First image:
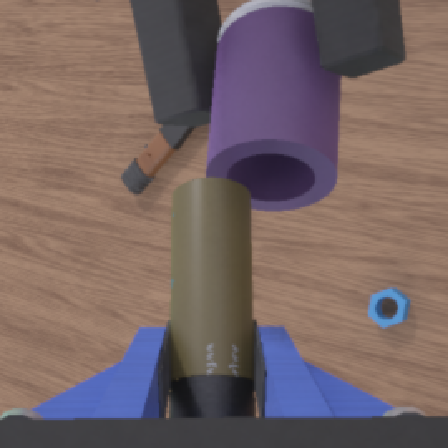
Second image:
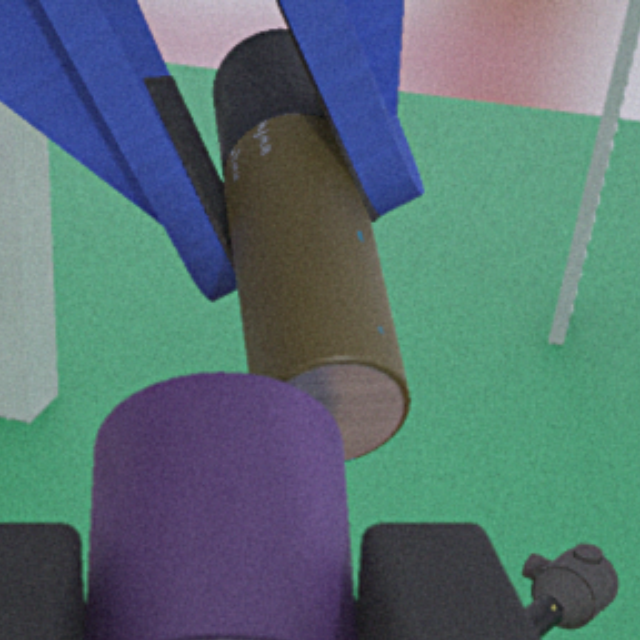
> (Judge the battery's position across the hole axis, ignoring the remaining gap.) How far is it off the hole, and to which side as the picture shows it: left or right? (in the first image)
10 mm to the left
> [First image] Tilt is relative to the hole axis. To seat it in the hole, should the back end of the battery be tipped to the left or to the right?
left
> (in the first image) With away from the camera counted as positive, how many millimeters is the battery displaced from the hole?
3 mm
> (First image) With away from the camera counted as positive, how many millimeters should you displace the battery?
-3 mm
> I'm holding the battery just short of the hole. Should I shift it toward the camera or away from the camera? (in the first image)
I should shift it toward the camera.
